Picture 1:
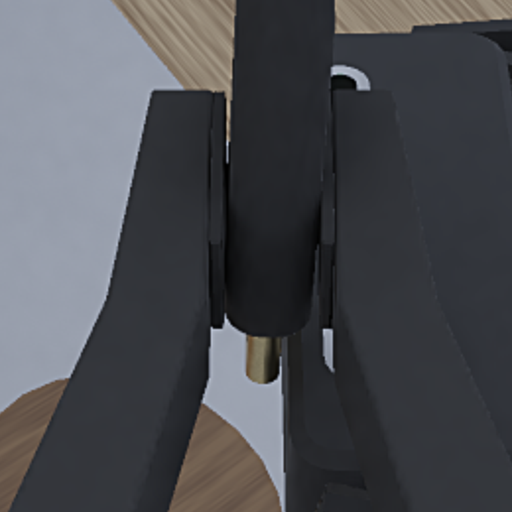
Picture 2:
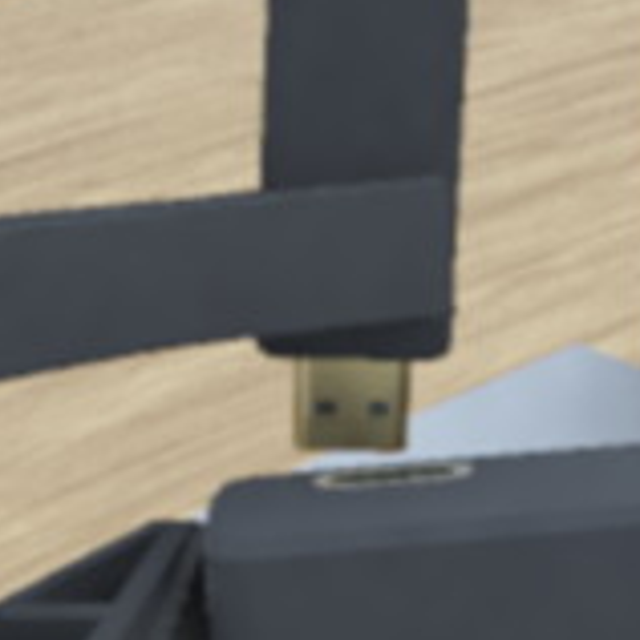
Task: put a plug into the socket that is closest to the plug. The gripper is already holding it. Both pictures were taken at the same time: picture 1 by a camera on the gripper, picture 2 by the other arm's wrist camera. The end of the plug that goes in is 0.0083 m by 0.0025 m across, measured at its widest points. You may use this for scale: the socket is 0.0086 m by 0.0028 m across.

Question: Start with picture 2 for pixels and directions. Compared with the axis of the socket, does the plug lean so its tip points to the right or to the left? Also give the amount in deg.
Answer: Left, 6°
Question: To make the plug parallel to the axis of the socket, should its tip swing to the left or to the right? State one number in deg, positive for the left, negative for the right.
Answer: -6
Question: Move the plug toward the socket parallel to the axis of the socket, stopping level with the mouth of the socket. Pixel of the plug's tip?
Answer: (350, 457)
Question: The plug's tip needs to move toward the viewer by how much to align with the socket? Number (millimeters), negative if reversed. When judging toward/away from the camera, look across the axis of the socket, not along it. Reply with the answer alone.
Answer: 7
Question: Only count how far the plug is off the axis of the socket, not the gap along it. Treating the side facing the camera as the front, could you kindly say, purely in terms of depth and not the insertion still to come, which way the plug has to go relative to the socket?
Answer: Toward the front
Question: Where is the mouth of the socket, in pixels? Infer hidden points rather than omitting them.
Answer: (393, 475)
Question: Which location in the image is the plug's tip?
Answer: (350, 450)
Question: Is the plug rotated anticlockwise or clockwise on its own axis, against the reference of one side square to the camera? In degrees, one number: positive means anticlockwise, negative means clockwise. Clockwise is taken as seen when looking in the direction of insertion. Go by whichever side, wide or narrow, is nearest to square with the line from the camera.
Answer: 3
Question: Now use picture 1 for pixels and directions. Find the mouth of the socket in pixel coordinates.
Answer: (355, 326)
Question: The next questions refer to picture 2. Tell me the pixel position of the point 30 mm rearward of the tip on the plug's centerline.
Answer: (366, 25)
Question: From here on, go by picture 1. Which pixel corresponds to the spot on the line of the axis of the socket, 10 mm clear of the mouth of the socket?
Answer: (361, 233)
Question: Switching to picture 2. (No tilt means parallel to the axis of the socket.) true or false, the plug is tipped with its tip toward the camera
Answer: false
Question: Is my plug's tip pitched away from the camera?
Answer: Yes.
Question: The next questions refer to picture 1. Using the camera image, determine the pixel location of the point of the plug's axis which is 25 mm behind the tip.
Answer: (279, 72)
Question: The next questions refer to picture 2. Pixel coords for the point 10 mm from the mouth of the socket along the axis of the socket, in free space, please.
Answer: (383, 328)
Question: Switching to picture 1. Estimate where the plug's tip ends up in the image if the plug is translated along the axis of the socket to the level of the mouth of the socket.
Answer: (261, 351)
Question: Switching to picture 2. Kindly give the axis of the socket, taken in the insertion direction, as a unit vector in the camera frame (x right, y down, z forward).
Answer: [0.04, 0.95, 0.32]
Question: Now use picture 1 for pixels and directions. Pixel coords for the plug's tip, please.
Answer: (261, 346)
